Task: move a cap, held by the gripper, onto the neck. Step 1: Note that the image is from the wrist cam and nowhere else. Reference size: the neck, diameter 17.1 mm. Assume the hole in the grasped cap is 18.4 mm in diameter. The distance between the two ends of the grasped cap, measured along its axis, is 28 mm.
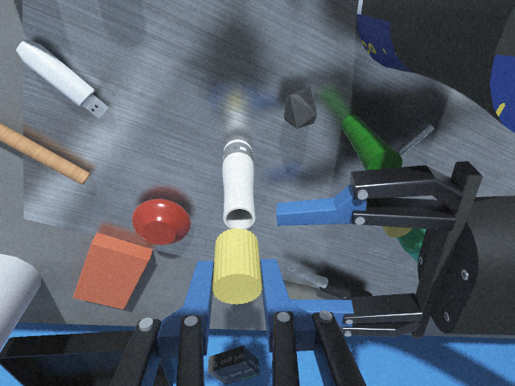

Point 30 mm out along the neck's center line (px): (240, 263)

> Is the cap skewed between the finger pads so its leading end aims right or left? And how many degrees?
0.0°
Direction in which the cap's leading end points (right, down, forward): [-0.06, -0.59, 0.80]
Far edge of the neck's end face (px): (239, 230)
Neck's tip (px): (239, 219)

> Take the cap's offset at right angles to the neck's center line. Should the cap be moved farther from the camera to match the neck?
No

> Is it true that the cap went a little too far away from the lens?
Yes
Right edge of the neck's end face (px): (255, 218)
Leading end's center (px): (236, 243)

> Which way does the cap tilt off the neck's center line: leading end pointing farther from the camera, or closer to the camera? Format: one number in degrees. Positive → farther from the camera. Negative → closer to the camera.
0.0
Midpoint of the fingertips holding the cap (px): (237, 268)
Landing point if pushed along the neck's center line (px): (236, 228)
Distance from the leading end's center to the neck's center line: 6.9 mm
